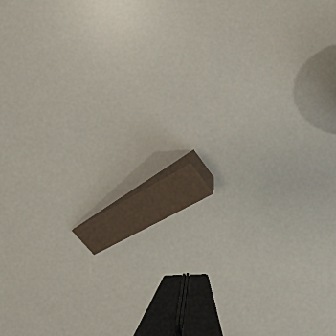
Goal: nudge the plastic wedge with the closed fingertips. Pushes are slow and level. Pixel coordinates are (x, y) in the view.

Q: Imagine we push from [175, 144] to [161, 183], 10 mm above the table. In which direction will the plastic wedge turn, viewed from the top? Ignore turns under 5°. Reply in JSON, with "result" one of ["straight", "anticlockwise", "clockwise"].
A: {"result": "clockwise"}
